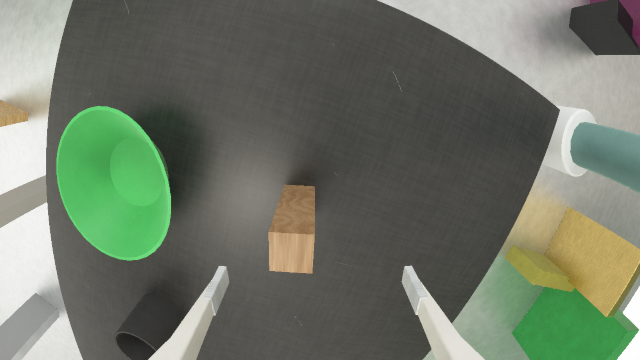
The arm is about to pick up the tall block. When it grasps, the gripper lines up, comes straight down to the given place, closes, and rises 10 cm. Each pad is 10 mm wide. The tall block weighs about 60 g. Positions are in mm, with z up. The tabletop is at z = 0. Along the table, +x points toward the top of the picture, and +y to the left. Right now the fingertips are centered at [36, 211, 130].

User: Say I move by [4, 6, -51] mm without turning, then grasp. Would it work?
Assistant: Yes

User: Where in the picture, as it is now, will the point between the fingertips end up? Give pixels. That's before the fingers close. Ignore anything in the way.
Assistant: [306, 233]

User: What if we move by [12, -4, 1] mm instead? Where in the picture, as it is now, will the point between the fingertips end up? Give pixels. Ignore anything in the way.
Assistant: [321, 262]

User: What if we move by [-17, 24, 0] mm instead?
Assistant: [277, 297]

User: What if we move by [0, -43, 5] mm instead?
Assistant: [387, 279]

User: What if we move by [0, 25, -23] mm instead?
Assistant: [278, 256]

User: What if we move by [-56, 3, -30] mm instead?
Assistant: [311, 311]

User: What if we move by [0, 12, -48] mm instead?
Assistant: [298, 239]

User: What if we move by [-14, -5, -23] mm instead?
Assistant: [322, 274]

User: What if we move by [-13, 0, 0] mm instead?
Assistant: [315, 293]
